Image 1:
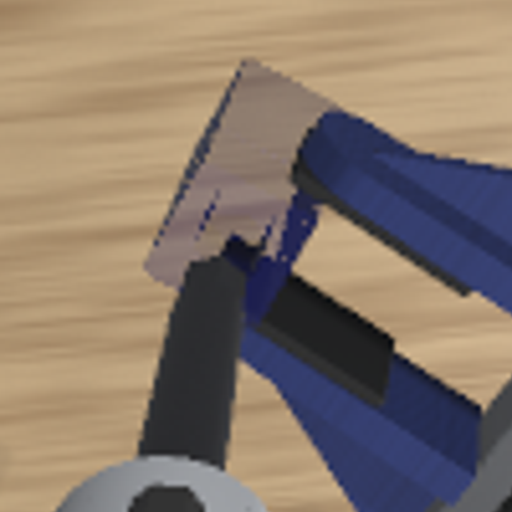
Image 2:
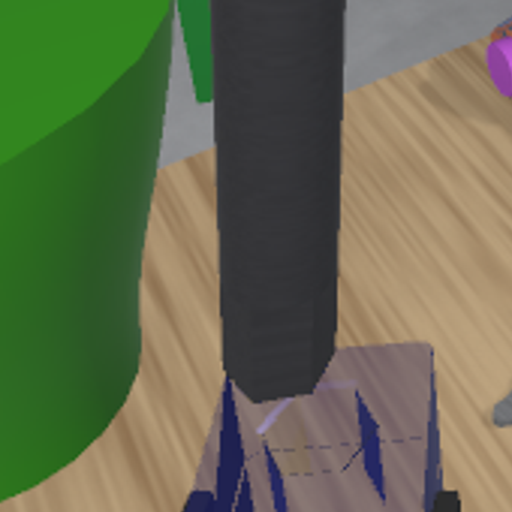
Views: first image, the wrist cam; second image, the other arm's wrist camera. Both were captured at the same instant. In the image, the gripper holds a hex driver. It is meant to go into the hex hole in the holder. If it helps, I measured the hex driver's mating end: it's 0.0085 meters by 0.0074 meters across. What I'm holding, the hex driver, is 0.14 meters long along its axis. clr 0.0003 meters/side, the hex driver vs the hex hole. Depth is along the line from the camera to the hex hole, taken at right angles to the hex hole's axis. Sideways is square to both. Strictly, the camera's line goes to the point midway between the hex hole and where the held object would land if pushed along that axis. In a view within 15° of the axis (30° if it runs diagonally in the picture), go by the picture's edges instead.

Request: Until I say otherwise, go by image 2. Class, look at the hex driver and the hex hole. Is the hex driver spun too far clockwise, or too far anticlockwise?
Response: anticlockwise
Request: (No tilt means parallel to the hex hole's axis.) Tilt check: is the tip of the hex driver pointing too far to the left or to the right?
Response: left
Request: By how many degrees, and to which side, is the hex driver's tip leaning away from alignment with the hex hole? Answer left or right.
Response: 6 degrees, left
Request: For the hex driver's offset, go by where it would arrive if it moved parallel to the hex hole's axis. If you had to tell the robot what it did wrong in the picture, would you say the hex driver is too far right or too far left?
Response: I'd say it's too far left.
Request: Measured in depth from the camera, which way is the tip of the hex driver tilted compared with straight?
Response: Away from the camera
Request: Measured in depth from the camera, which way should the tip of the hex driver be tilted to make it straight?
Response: Toward the camera
